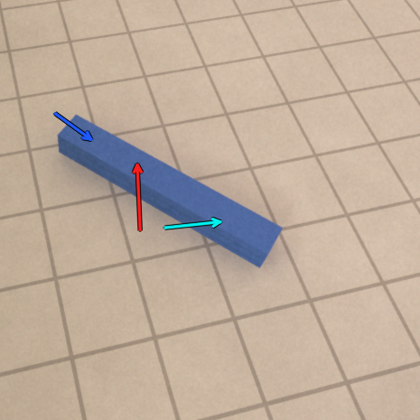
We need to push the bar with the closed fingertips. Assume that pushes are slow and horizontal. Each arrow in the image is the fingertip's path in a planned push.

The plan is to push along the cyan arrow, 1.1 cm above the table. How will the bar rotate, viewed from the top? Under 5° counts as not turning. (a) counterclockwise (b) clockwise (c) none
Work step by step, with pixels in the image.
The push goes from (165, 227) to (219, 221).
In the image, it goes mostly right.
The center of mass is at (163, 187).
The push's line passes below the center of mass.
Pushing right, below the center of mass, turns it counterclockwise.
Answer: a
